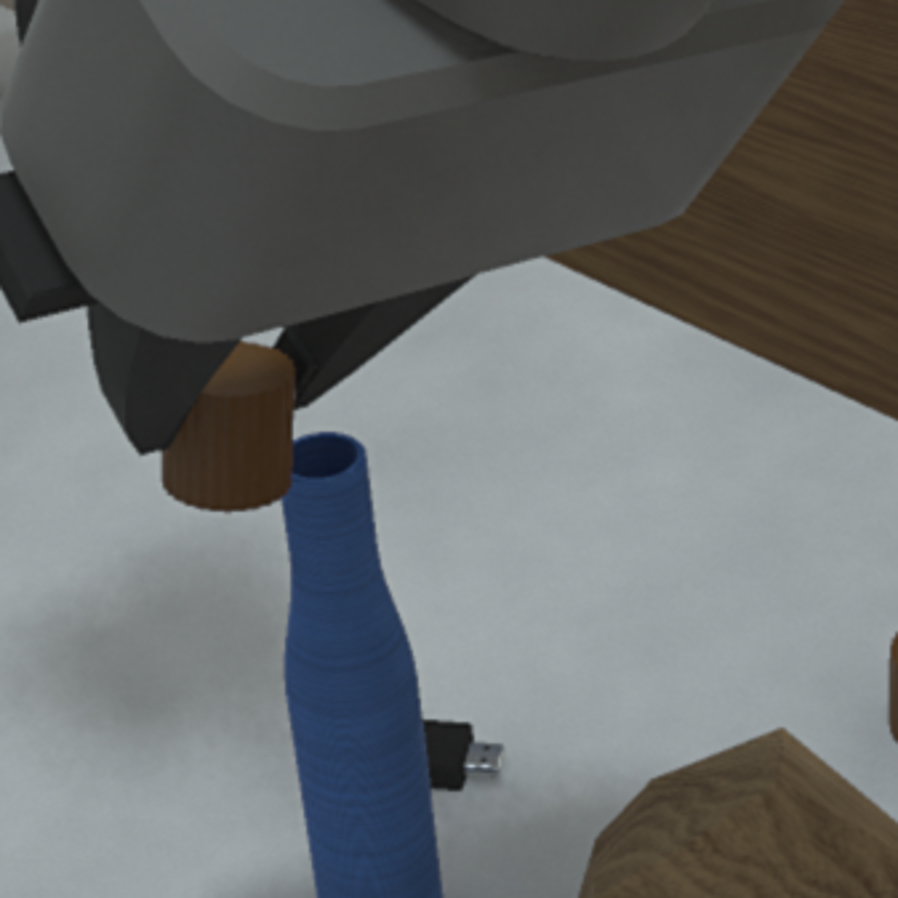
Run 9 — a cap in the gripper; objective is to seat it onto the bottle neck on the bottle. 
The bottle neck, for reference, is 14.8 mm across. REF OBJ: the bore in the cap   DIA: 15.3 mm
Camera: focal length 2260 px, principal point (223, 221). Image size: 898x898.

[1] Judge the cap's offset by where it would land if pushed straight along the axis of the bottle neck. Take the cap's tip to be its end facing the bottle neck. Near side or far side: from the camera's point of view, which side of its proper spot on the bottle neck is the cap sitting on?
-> Near side
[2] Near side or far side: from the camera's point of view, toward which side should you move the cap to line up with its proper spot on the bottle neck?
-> Far side
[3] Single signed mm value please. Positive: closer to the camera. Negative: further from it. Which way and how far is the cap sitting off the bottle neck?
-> 10
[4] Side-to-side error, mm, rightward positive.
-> -15 mm
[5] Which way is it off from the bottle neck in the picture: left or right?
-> Left
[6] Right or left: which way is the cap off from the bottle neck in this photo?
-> It's off to the left.
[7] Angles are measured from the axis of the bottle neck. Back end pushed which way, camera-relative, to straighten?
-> Toward the camera.
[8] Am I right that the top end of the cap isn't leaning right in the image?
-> No
